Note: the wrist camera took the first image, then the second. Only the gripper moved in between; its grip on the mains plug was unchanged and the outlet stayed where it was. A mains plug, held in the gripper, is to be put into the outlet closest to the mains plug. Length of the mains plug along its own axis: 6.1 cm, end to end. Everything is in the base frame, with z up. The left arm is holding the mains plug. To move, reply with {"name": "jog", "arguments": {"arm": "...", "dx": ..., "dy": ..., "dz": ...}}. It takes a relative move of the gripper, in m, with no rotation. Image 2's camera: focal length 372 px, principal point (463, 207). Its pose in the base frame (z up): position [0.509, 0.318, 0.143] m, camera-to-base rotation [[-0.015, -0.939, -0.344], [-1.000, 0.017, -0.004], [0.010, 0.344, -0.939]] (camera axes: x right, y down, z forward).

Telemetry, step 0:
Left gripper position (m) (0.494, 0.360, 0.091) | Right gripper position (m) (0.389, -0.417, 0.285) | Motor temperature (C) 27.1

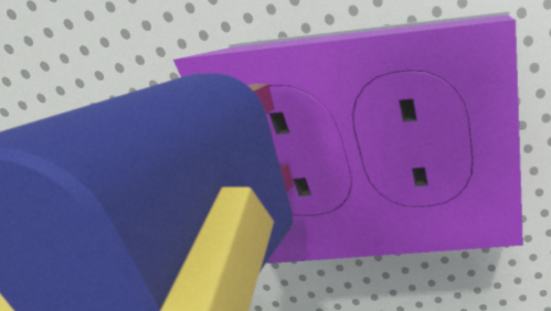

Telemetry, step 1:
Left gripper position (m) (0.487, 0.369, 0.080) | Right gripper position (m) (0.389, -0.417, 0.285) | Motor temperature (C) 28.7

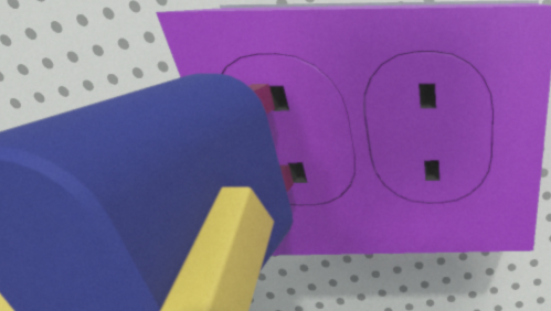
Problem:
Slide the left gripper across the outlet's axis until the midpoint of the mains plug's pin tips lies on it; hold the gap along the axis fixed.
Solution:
{"name": "jog", "arguments": {"arm": "left", "dx": -0.002, "dy": -0.001, "dz": 0.000}}
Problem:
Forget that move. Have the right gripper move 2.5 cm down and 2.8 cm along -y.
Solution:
{"name": "jog", "arguments": {"arm": "right", "dx": 0.000, "dy": -0.028, "dz": -0.025}}
